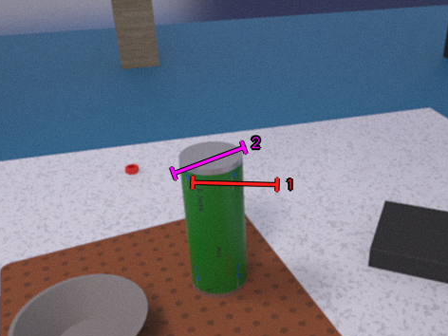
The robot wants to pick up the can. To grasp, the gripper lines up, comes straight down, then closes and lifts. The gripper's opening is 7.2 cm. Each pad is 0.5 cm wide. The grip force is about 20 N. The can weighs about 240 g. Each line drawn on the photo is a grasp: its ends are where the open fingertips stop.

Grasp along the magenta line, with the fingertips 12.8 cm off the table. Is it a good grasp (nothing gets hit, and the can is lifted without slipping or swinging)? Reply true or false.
true
